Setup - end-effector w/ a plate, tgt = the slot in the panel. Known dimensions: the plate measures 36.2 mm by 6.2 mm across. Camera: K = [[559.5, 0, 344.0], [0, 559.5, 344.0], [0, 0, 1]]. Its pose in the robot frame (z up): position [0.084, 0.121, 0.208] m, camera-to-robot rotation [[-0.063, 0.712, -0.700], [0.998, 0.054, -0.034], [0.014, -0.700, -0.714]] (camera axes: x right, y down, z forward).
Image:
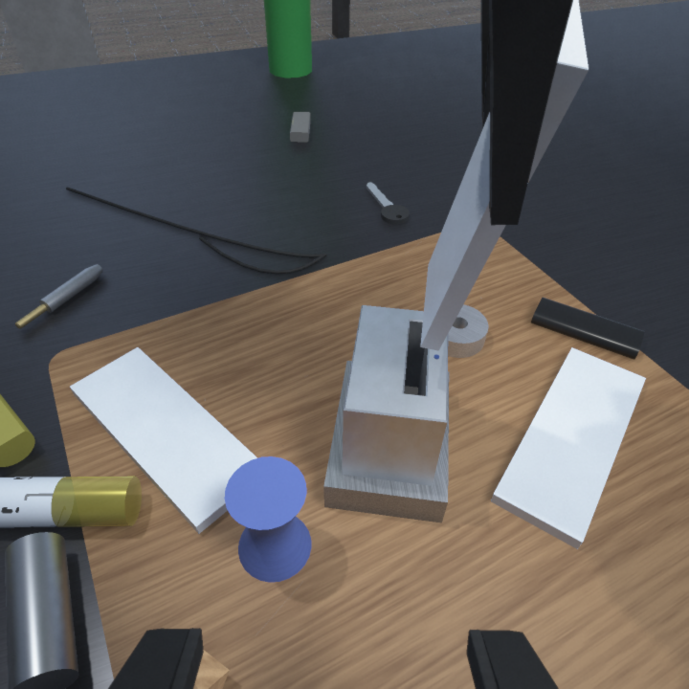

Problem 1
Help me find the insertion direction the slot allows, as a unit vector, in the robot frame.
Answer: [0.00, 0.00, -1.00]
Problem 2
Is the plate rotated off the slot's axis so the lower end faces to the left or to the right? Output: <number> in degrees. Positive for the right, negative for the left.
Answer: -9
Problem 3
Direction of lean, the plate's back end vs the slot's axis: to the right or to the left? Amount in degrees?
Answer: right, 9 degrees
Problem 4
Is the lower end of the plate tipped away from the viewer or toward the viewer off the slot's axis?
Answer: away
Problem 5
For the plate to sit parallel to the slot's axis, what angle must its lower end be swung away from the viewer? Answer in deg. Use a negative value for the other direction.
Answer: -11
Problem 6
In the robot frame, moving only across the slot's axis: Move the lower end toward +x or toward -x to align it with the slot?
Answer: +x
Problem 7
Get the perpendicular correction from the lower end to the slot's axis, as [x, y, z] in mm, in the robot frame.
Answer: [4.0, -3.3, 0.0]
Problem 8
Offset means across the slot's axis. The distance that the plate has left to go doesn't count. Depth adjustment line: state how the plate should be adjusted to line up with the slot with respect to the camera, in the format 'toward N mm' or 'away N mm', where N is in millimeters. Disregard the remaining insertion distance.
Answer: toward 4 mm
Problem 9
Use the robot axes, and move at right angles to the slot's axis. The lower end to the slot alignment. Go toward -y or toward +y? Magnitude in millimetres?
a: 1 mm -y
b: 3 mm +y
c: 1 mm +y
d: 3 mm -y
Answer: d
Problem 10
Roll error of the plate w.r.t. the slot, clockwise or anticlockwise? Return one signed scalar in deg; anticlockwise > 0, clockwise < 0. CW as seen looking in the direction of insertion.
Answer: 0
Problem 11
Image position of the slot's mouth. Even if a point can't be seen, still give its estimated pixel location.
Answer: [417, 355]
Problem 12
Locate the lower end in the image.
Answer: [433, 306]
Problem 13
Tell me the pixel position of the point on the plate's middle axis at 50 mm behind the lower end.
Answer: [481, 200]
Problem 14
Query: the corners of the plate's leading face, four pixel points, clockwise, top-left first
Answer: [428, 265], [444, 268], [438, 351], [420, 347]
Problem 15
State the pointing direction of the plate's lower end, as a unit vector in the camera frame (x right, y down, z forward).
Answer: [-0.13, 0.52, 0.84]
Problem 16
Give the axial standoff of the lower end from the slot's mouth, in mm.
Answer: 21 mm
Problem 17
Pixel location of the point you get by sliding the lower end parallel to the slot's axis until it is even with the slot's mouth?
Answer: [426, 347]
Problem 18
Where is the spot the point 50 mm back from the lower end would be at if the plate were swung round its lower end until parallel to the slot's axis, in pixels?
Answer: [455, 174]
